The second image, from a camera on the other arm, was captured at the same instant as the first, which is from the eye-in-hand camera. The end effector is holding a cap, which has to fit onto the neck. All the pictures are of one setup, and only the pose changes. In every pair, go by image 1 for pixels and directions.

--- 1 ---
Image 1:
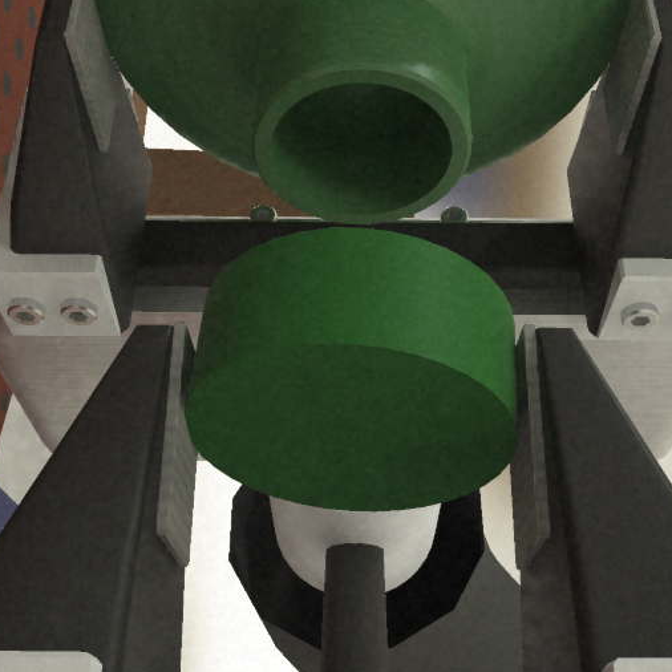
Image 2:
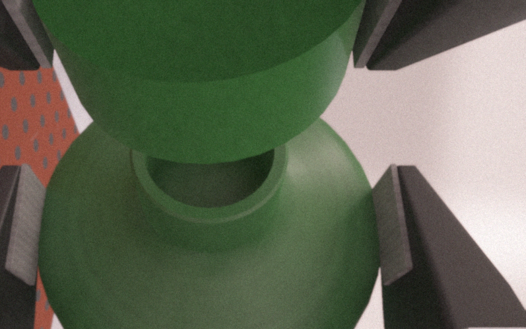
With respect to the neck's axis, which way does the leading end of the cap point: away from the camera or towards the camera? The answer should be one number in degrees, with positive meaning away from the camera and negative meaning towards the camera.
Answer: 0

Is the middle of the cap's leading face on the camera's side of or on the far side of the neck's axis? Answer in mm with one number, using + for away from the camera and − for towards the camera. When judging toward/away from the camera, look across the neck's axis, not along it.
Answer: 0.8
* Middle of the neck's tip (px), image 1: (361, 153)
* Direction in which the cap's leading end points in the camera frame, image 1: [0.07, -0.83, 0.55]

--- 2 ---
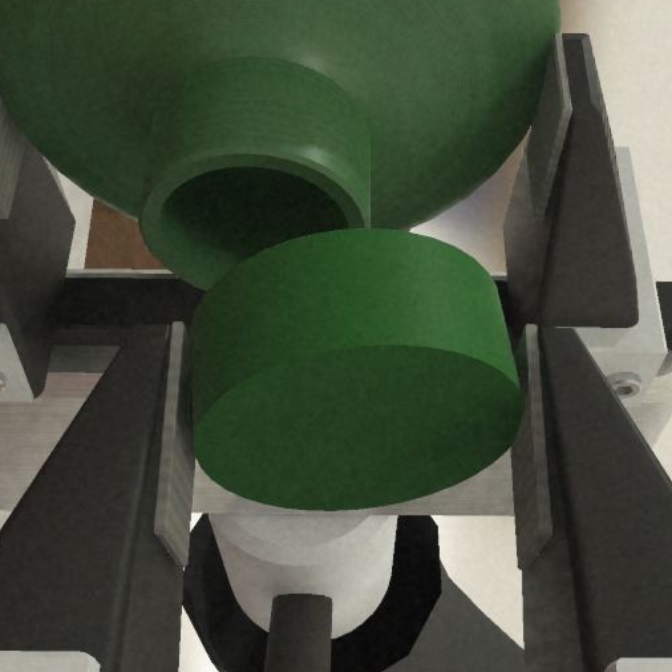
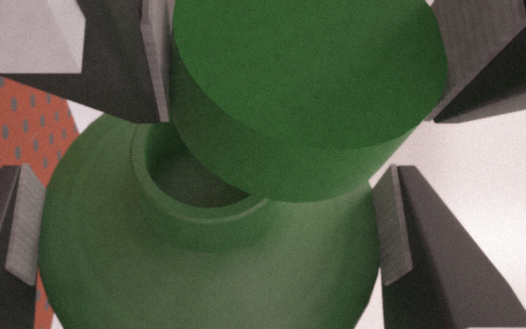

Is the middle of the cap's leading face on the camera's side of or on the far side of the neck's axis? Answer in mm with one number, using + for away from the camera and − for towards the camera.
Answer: -1.0
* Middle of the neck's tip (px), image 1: (254, 234)
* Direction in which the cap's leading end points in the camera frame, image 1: [-0.10, -0.83, 0.54]
